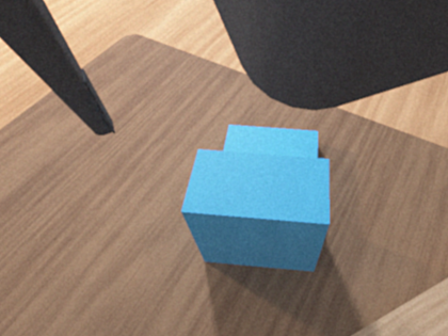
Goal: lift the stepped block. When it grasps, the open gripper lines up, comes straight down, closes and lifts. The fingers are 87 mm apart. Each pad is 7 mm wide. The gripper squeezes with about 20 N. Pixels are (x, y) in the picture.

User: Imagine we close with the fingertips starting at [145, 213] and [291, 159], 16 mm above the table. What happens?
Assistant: A finger catches its edge, and pushes it aside.
